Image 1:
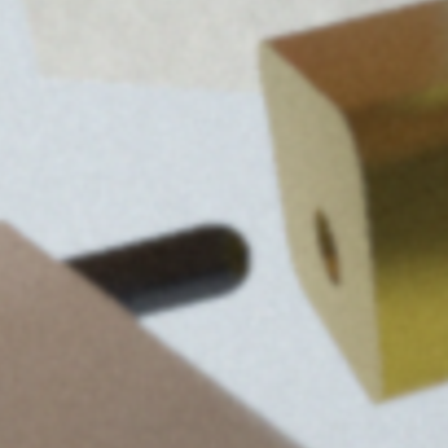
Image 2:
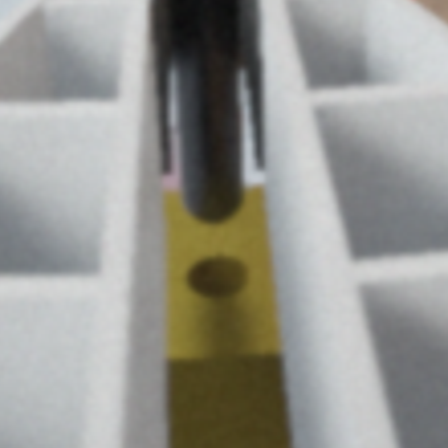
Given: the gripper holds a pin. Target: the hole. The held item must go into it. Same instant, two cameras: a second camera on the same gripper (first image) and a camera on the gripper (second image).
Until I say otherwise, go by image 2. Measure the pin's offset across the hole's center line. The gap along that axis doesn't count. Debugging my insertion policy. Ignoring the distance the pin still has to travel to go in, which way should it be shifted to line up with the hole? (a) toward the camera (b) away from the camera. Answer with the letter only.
a

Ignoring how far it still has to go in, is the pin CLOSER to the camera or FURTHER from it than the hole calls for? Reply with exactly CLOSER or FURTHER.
FURTHER

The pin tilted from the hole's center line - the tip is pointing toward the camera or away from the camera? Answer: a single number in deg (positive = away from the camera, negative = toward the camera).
1.7

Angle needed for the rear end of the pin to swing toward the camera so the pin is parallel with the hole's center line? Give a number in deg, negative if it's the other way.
-1.7

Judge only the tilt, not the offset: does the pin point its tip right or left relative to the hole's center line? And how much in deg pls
left, 1.1 degrees

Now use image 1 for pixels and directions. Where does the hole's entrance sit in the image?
x=327, y=247

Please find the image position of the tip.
x=251, y=250

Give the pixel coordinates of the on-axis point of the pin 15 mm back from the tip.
x=109, y=286

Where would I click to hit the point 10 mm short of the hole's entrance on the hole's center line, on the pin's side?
x=232, y=272

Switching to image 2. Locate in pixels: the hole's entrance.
x=217, y=276

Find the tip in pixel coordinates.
x=214, y=217

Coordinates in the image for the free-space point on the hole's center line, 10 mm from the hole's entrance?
x=213, y=216

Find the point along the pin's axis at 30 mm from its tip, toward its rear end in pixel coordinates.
x=204, y=10

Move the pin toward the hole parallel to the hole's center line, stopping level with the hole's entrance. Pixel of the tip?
x=217, y=259

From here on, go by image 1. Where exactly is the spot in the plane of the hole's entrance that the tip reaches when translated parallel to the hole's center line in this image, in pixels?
x=317, y=233
